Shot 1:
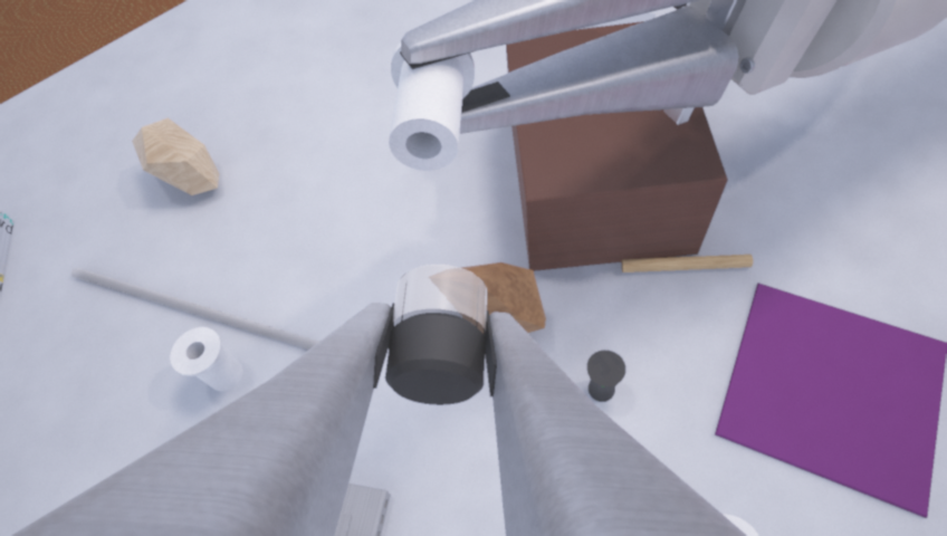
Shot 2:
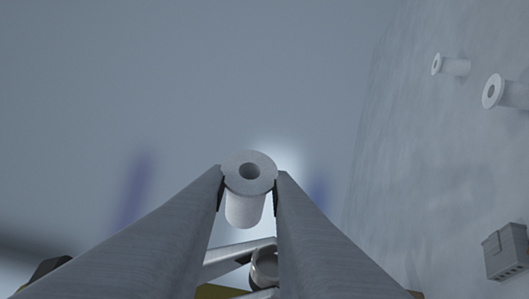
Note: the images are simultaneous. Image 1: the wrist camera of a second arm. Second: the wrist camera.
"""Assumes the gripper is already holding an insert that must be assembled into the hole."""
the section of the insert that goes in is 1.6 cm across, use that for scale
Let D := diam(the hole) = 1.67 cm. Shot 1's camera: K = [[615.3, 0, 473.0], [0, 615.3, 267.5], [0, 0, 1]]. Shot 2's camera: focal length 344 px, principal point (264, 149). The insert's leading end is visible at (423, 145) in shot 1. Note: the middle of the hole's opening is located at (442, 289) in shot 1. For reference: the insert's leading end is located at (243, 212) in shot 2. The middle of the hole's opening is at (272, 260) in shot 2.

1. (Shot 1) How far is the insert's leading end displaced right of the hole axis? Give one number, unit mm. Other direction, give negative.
-8

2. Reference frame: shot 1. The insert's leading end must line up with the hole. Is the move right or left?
right

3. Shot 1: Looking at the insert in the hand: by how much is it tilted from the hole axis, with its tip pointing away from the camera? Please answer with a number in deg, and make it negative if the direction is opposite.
-1

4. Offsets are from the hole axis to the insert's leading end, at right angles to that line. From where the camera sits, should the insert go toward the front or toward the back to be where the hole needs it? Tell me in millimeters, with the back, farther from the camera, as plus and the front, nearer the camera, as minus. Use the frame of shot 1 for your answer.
+16 mm

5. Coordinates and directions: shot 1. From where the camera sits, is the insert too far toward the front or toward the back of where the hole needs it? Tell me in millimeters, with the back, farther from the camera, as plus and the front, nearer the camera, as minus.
-16 mm
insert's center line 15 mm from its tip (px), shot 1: (428, 103)
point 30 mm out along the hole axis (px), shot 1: (450, 190)
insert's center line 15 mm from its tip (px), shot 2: (246, 192)
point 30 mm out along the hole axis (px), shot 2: (280, 228)
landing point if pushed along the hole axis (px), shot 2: (240, 243)
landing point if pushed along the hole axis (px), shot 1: (411, 243)
